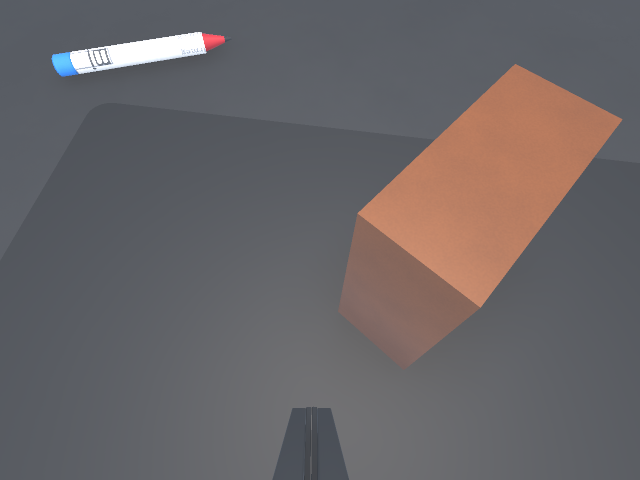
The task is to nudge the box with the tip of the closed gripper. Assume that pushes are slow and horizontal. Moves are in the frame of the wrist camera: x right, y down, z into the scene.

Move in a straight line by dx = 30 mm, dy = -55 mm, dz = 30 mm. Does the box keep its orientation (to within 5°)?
No.

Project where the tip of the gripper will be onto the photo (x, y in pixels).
(393, 238)

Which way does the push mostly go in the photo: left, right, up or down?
up

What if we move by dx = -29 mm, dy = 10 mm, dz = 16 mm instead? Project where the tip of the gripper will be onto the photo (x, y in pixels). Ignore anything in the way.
(227, 431)

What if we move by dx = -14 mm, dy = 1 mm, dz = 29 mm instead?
(276, 387)

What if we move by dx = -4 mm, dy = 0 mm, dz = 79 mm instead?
(306, 348)

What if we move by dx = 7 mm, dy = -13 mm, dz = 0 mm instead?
(335, 380)
